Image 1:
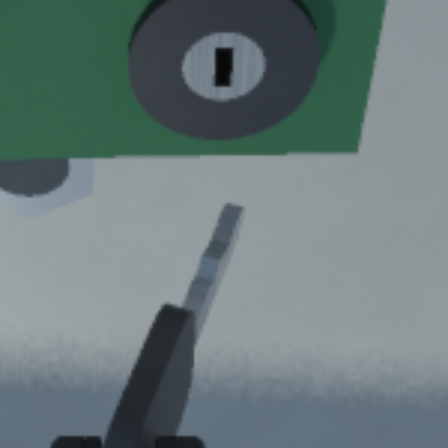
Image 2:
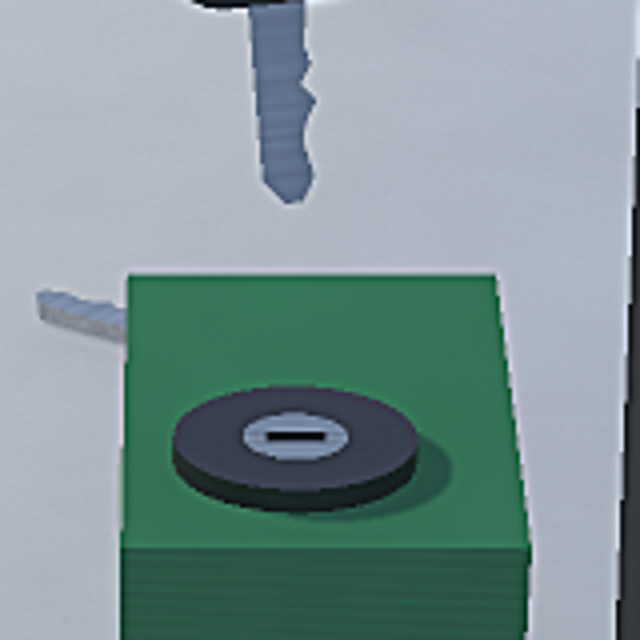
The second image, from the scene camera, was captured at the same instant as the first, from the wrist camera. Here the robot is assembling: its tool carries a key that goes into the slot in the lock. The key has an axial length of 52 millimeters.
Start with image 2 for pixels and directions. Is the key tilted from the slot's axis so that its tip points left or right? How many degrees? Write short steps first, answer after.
Tip at (294, 202)
20 mm back along its center line: (281, 40)
If it were straight, that would be at (299, 50)
The difference has a component of 18.3 px left
At about 8.08 px/mm, that's 18.3 / 8.08 = 2.3 mm
Its rear end leans asin(2.3 / 20) = 7° that way, so its tip points right
So: 7° right
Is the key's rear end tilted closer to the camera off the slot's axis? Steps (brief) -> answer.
If it were straight, the key would be seen about 68° from end-on
It's seen about 88° from end-on
Its rear end leans 88 - 68 = 20° farther from the camera, so its tip points closer to the camera
So: No
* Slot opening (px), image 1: (223, 67)
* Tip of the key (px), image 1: (235, 209)
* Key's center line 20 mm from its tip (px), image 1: (192, 316)
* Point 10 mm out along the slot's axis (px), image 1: (226, 106)
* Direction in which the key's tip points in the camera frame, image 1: [0.35, -0.80, 0.48]
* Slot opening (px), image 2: (295, 436)
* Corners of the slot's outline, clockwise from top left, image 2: (264, 431), (325, 431), (325, 441), (265, 441)
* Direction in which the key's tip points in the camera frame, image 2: [0.11, 0.97, 0.21]
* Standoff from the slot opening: 32.2 mm
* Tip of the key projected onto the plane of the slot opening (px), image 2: (287, 436)
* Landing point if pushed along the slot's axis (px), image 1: (223, 72)
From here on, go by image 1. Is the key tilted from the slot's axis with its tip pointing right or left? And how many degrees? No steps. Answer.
21° right
